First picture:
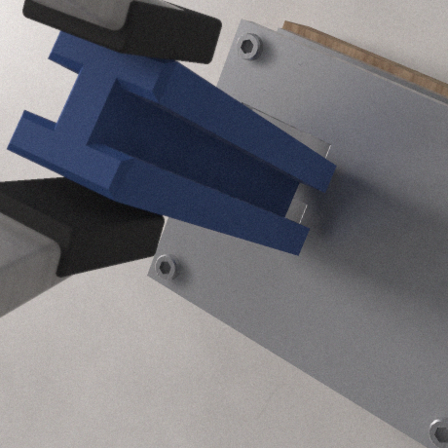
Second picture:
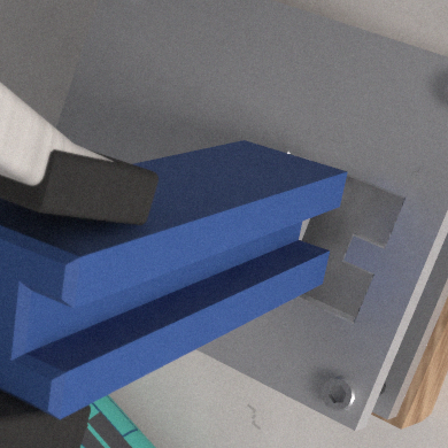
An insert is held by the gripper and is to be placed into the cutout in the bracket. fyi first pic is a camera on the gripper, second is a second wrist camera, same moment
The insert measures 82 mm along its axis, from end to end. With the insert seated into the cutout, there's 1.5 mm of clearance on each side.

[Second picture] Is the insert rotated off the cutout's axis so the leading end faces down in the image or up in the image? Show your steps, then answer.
Leading end at (286, 210)
50 mm back along its center line: (139, 262)
If it were straight, that would be at (157, 184)
The difference has a component of 80.0 px down in the image
At about 6.47 px/mm, that's 80.0 / 6.47 = 12.4 mm
Its tail end leans asin(12.4 / 50) = 14° that way, so its leading end points up in the image
Final answer: Up
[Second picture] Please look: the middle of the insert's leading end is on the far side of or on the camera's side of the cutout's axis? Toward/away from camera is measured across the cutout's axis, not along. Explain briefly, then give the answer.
The second picture: leading end at (286, 210), cutout at (320, 236)
The first picture: leading end at (278, 193), cutout at (266, 172)
Let g be the gap along the axis, d the offset away from the second picture's camera, and s the offset downward in the second picture
s ≈ -3.7 mm
In the second picture it looks 7.5 mm out along the axis: 0.37 g + 0.93 d + 0.02 s = 7.5
In the first picture it looks -2.3 mm out along the axis: 0.46 g - 0.84 d - 0.27 s = -2.3
Solving: g = 4.5 mm, d = 6.4 mm
Final answer: Far side
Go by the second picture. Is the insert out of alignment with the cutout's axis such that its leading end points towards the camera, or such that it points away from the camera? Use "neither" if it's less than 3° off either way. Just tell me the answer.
neither
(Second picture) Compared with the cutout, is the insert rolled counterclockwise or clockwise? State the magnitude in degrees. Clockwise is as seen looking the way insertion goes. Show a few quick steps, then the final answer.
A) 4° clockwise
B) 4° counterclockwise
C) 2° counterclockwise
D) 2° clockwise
Across its leading end, its midline runs from (276, 258) to (296, 160)
Matched to the cutout, that would run from (273, 257) to (299, 161)
So it's rolled about 4° counterclockwise
Final answer: B
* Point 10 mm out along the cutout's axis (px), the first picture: (246, 174)
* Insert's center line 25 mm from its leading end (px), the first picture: (236, 174)
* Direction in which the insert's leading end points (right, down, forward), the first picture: [0.36, 0.23, 0.90]
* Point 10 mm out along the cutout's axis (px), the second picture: (301, 233)
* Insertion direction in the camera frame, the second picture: [0.45, 0.00, 0.89]
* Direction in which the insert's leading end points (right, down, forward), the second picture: [0.51, -0.24, 0.83]
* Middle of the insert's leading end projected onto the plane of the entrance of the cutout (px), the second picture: (294, 212)
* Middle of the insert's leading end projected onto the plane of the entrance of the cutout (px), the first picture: (286, 192)
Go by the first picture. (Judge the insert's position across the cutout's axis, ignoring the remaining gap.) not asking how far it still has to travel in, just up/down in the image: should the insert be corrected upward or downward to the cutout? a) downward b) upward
b
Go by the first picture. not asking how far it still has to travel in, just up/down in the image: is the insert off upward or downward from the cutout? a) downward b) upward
a
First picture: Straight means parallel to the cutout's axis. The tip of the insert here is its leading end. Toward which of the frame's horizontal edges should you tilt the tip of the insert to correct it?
Toward the top edge
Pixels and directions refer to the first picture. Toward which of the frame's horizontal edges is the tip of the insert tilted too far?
Toward the bottom edge
